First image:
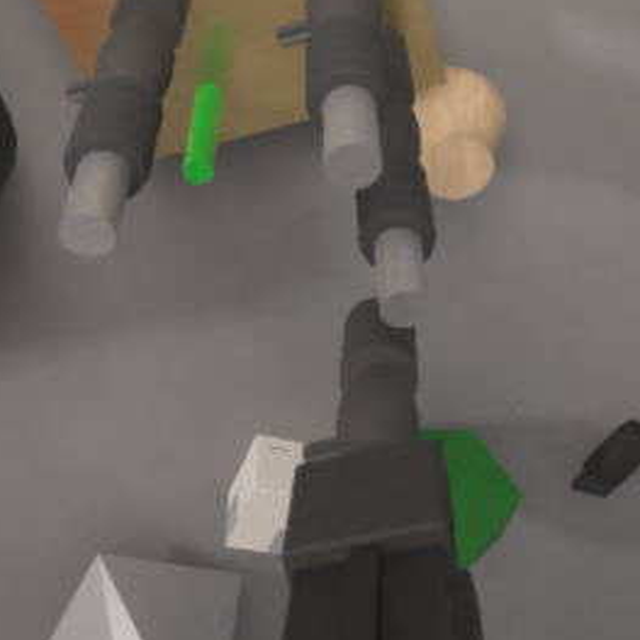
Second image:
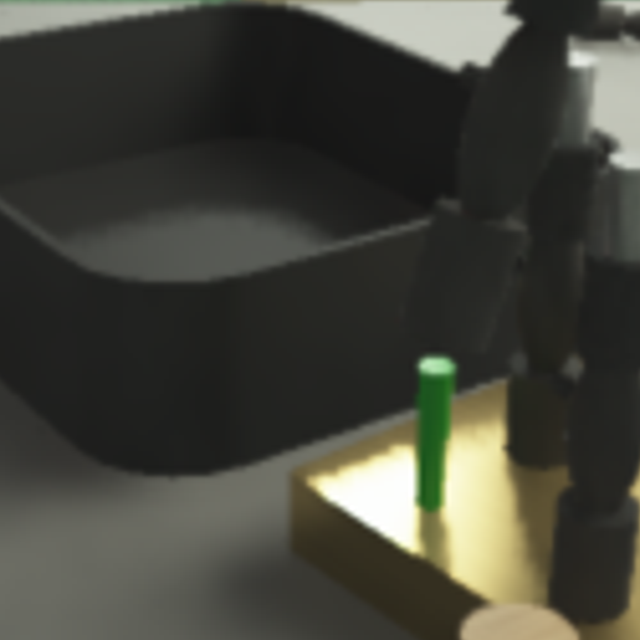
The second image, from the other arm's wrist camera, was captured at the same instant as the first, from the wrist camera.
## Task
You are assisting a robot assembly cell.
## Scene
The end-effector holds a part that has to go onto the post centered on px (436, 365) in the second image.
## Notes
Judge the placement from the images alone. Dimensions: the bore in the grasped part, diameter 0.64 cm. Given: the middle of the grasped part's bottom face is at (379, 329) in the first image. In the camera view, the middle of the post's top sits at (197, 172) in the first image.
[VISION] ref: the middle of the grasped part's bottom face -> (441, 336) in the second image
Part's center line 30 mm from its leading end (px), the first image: (378, 415)
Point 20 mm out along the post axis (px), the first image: (187, 238)
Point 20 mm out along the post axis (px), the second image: (442, 262)
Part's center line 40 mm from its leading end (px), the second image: (529, 75)
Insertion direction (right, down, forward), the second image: [-0.03, 0.89, 0.46]
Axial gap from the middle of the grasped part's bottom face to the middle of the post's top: 26.1 mm
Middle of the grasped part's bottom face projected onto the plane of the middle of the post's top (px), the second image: (432, 486)
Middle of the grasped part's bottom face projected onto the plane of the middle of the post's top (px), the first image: (372, 238)
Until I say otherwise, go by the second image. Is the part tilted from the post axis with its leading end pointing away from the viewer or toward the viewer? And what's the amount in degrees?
Toward, 13 deg
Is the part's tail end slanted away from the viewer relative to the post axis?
Yes
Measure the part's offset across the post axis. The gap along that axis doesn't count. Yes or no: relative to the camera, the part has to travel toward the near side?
No
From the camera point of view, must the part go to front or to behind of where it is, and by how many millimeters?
To behind, 40.5 mm
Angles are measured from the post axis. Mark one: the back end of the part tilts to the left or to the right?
right
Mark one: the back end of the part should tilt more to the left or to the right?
left
